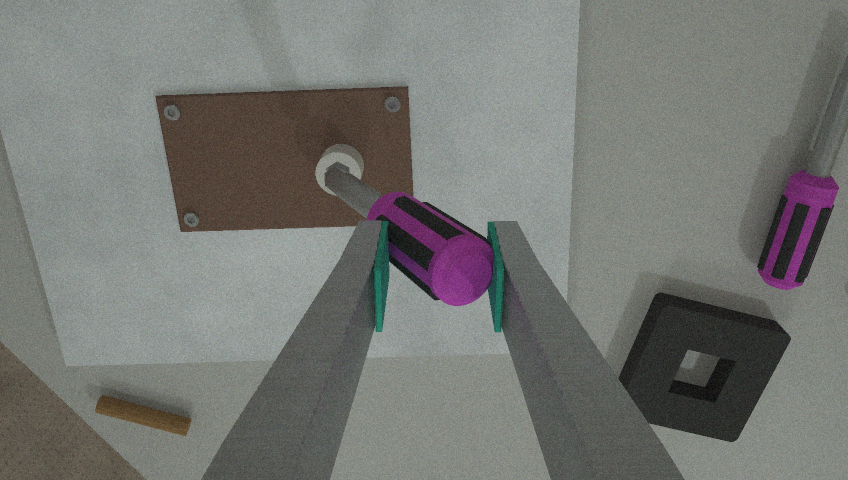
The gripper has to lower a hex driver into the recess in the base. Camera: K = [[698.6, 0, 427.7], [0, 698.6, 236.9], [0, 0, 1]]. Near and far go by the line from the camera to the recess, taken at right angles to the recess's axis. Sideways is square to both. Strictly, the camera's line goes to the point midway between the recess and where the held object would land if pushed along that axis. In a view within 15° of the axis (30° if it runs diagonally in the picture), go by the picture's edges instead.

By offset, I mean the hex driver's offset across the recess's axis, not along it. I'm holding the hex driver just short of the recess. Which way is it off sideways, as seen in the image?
Left.
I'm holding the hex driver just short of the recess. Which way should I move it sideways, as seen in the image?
Right.
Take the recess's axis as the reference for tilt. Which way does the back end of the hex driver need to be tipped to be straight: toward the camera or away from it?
The back end needs to be tipped away from the camera.
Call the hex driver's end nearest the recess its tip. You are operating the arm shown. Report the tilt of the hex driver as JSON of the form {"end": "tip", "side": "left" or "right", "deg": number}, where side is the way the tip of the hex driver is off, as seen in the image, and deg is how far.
{"end": "tip", "side": "left", "deg": 23.4}
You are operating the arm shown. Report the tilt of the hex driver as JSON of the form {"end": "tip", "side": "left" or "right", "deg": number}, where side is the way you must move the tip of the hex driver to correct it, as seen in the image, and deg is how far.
{"end": "tip", "side": "right", "deg": 23.4}
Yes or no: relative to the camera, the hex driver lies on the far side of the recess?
No
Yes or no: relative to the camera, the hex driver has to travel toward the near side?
No
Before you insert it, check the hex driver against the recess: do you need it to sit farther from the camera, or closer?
Farther
